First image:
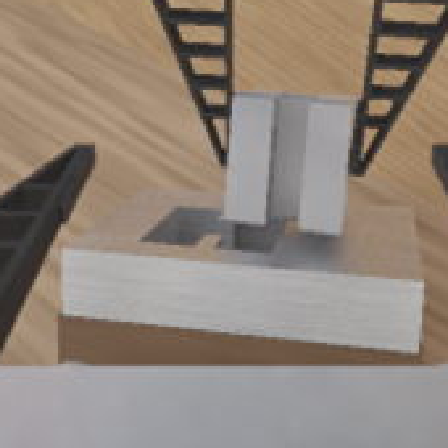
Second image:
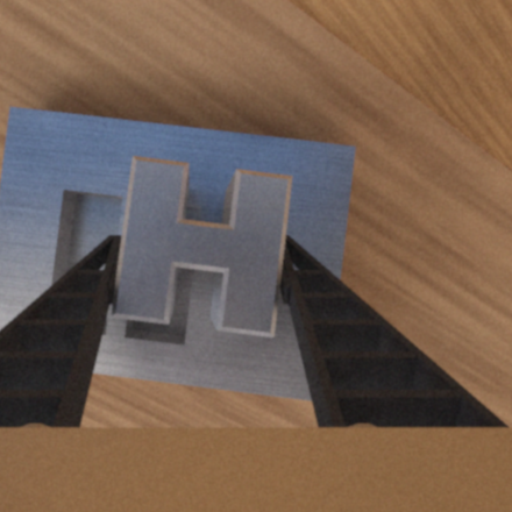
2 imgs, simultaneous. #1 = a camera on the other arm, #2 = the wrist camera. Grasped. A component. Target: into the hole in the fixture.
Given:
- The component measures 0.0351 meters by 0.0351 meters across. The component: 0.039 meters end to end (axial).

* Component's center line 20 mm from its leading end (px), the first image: [294, 154]
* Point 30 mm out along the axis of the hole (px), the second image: [104, 272]
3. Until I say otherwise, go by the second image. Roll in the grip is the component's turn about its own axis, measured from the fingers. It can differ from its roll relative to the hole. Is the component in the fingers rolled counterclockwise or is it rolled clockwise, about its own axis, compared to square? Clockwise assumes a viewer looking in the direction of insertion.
Clockwise
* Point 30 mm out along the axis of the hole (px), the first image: [221, 134]
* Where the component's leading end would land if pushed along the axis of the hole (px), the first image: [288, 226]
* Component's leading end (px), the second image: [199, 251]
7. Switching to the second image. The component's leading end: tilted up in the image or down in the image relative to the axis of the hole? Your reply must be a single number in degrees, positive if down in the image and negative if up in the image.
2.9
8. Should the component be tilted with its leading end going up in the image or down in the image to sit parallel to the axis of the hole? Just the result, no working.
Up
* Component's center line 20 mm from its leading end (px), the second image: [200, 248]
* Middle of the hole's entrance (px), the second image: [123, 266]
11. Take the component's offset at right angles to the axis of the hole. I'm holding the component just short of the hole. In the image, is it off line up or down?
up
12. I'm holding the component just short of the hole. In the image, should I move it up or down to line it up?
down
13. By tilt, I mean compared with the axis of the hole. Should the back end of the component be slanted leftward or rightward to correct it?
It should be slanted leftward.
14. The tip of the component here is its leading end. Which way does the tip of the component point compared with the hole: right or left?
Left
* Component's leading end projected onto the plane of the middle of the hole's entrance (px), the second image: [199, 251]
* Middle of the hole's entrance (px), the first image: [219, 227]
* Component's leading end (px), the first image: [289, 216]
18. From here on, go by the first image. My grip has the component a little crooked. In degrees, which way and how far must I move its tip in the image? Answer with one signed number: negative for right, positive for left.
-2.7°
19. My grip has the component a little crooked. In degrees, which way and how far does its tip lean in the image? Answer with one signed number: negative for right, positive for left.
2.7°
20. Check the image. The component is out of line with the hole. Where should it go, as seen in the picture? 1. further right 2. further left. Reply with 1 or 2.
2
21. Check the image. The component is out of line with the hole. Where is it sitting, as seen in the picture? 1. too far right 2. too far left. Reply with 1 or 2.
1
